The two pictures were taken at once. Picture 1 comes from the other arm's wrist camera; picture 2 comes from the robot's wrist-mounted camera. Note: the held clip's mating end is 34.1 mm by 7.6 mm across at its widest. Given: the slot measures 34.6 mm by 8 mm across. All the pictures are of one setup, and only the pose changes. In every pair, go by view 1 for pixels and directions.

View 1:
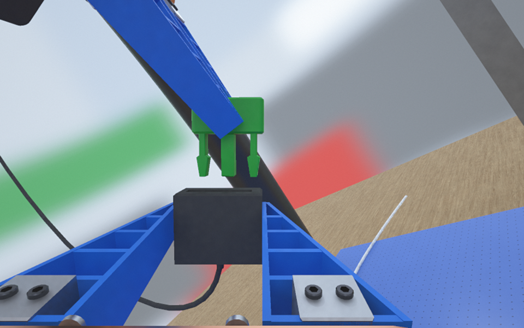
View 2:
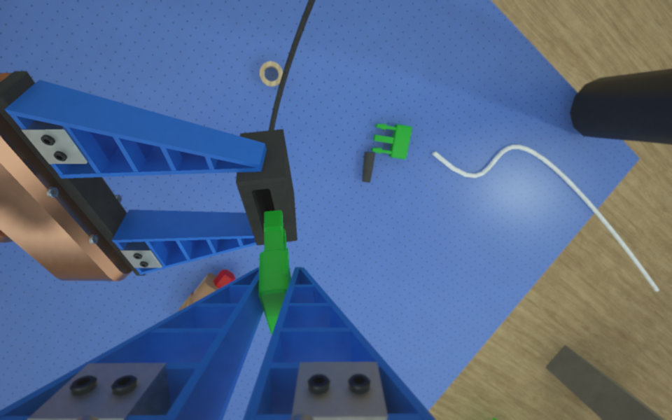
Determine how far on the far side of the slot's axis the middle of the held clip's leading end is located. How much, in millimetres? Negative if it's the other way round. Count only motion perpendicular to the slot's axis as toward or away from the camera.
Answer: 3.1
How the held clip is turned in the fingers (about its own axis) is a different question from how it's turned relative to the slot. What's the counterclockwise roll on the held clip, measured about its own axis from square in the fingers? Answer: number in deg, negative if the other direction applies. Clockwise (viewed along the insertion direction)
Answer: 0
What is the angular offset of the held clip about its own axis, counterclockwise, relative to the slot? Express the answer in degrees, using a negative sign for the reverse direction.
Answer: -2
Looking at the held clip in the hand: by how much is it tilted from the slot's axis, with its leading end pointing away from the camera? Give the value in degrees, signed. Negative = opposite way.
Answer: 0
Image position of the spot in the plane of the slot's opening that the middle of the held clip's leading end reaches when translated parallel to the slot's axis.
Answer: (228, 189)
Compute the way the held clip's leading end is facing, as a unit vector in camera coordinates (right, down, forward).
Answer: [0.00, 1.00, 0.06]
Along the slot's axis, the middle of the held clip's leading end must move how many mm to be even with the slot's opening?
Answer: 7.4 mm

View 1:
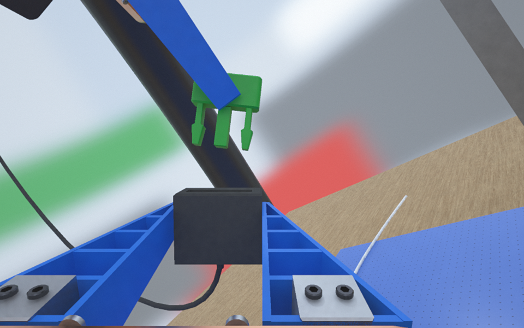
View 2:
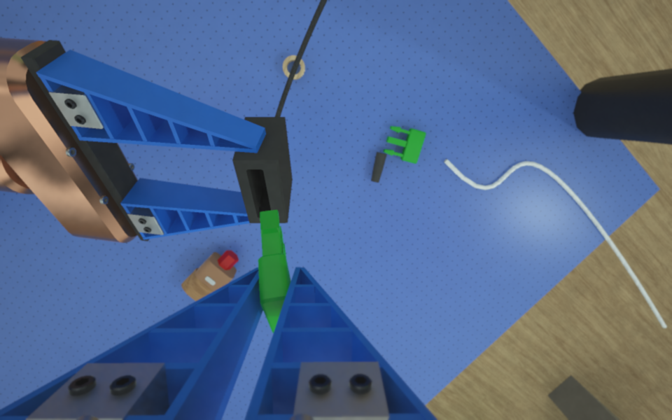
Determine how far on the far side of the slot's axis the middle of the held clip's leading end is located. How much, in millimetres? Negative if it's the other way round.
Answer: 9.2
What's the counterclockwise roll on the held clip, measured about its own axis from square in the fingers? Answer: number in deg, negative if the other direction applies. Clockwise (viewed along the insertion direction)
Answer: 0
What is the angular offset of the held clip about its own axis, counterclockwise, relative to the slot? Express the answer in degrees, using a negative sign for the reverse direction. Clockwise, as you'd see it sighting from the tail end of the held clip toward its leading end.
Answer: 0
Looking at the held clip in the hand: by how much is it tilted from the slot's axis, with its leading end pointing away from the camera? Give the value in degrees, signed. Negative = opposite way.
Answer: -8
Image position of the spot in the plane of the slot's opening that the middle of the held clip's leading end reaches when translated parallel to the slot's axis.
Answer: (221, 188)
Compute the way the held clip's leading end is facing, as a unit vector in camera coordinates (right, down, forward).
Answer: [-0.10, 0.99, -0.10]
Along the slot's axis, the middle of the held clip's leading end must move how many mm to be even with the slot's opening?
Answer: 23.1 mm

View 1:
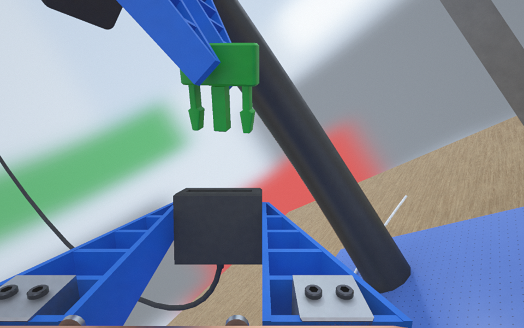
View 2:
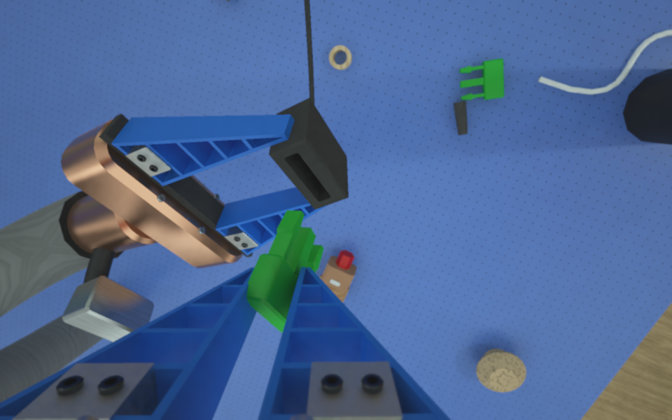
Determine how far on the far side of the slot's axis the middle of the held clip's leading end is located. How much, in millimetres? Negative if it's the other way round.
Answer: -1.1
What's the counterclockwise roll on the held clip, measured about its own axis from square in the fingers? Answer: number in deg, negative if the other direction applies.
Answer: 17
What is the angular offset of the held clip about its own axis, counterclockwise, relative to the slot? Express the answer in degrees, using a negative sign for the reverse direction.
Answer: -12
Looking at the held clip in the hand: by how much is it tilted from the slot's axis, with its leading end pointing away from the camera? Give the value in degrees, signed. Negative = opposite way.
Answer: 18
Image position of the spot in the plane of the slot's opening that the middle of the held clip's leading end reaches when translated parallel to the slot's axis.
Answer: (223, 191)
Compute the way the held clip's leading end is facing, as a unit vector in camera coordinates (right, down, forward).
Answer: [0.00, 0.93, 0.37]
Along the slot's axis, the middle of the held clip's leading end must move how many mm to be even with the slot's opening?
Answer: 32.0 mm

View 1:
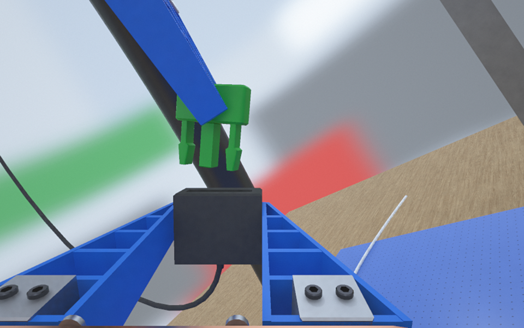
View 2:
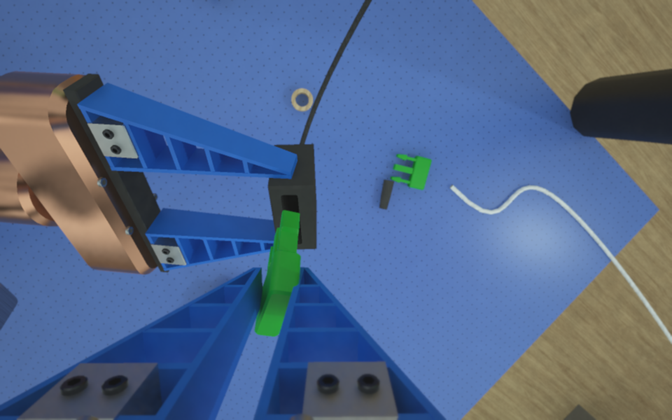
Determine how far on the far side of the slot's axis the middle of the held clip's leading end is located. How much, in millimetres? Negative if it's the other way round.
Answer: -1.7
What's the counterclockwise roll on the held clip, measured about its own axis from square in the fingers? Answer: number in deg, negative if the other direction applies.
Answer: -18
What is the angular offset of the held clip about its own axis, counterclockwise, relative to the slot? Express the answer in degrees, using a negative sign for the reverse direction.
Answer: -18
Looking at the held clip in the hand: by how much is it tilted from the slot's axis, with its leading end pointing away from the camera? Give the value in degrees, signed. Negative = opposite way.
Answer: 3
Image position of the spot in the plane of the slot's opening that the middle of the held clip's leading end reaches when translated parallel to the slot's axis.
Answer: (208, 191)
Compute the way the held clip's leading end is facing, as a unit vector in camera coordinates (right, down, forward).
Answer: [-0.09, 0.99, 0.09]
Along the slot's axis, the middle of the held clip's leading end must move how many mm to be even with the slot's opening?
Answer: 12.9 mm

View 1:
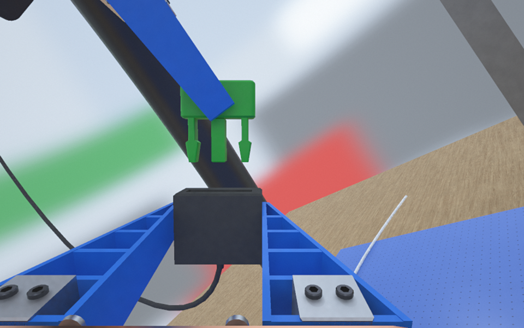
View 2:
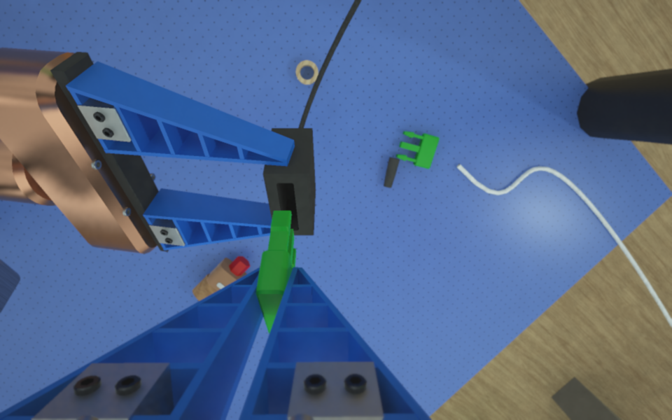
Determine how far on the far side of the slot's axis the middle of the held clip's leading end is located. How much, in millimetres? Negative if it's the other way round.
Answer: 0.0
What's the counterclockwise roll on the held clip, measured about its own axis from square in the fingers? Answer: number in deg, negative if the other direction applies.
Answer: 0
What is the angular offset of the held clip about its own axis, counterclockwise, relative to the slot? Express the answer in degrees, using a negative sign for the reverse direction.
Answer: 0
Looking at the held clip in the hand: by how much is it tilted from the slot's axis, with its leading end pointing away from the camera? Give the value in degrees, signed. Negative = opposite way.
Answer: 0
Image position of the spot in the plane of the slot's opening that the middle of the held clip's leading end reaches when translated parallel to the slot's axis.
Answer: (219, 190)
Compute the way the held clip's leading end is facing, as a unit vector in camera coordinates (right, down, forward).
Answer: [0.00, 1.00, 0.06]
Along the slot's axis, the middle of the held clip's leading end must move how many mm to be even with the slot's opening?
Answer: 15.3 mm

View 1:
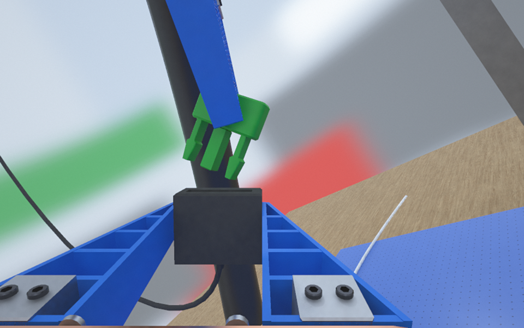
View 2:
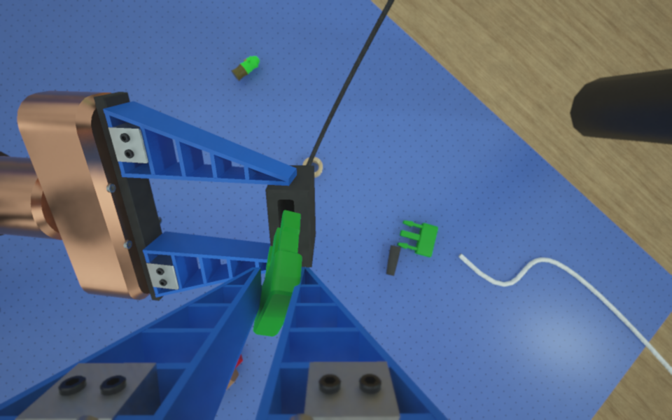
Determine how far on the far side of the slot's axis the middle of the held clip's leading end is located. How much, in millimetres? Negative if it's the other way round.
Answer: 1.1
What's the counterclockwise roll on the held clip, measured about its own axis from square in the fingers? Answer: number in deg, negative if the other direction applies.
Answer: -20
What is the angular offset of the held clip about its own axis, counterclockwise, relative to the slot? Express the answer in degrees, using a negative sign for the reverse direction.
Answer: -20
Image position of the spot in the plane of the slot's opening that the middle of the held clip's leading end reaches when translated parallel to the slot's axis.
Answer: (208, 190)
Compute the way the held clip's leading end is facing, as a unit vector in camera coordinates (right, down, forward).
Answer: [-0.36, 0.93, 0.04]
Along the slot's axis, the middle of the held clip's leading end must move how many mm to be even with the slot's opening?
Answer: 11.7 mm
